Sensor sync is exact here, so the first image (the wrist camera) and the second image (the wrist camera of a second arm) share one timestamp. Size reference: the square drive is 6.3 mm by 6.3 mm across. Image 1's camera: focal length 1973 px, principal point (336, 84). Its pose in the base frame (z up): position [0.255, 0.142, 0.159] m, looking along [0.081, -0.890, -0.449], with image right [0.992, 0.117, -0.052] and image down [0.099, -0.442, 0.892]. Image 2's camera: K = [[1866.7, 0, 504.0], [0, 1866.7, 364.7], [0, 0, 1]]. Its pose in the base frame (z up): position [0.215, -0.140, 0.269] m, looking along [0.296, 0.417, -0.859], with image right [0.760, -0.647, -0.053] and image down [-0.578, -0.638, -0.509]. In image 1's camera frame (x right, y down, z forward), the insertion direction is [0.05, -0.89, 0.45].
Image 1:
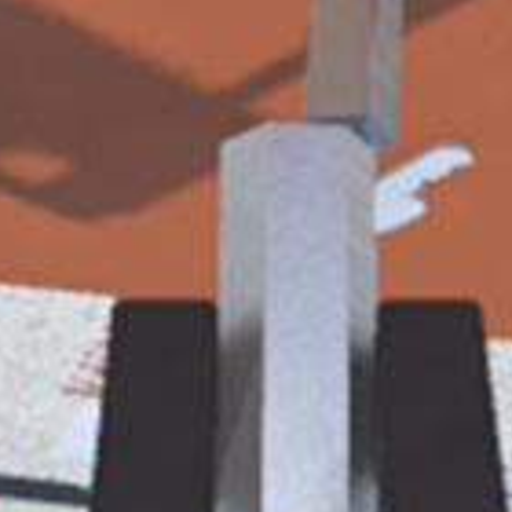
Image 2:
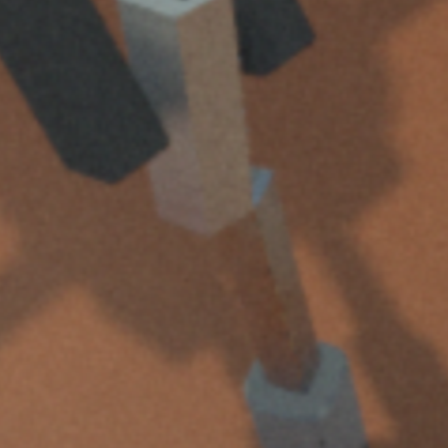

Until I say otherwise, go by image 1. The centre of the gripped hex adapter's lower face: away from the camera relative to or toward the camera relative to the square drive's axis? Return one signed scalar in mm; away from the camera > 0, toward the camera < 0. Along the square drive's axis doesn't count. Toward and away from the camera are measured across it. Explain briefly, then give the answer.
Image 1: leading end at (299, 144), square drive at (349, 143)
Image 2: leading end at (204, 192), square drive at (238, 180)
Let g be the gap along the axis, d the offset away from image 1's camera, and s the offset to the right in image 1
s ≈ -4.3 mm
In image 1 it looks 0.3 mm out along the axis: 0.91 g + 0.42 d + 0.01 s = 0.3
In image 2 it looks -0.3 mm out along the axis: 0.61 g - 0.7 d + 0.37 s = -0.3
Solving: g = 0.9 mm, d = -1.1 mm
Answer: -1.1
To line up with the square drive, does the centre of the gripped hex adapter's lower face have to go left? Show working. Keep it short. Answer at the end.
Leading end at (299, 144), square drive at (349, 143)
Gap along the axis ≈ 0.9 mm
Pushed straight on, it lands at (299, 134)
Its miss has a component of 50.3 px left
Scale that way ≈ 11.72 px/mm
Offset = 50.3 / 11.72 = 4.3 mm
Answer: No
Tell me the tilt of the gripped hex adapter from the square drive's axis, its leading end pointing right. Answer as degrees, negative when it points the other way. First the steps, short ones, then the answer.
Leading end at (299, 144)
30 mm back along its center line: (296, 501)
If it were straight, that would be at (275, 492)
The difference has a component of 20.4 px right
At about 12.69 px/mm, that's 20.4 / 12.69 = 1.6 mm
Its back end leans asin(1.6 / 30) = 3° that way, so its leading end points left
Answer: -3
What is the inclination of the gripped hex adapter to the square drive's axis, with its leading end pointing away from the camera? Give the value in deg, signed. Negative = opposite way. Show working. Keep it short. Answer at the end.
Leading end at (299, 144)
30 mm back along its center line: (296, 501)
If it were straight, that would be at (275, 492)
The difference has a component of 10.2 px away from the camera
At about 3.32 px/mm, that's 10.2 / 3.32 = 3.1 mm
Its back end leans asin(3.1 / 30) = 6° that way, so its leading end points toward the camera
Answer: -6
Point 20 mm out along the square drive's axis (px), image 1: (337, 366)
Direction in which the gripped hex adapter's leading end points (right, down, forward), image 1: [0.00, -0.94, 0.35]
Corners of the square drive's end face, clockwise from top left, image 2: (227, 158), (266, 168), (249, 202), (209, 191)
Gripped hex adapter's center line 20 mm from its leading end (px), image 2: (189, 91)
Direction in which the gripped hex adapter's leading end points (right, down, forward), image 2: [-0.06, 0.48, 0.88]
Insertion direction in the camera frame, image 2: [0.05, 0.51, 0.86]
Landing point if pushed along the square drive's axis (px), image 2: (206, 196)
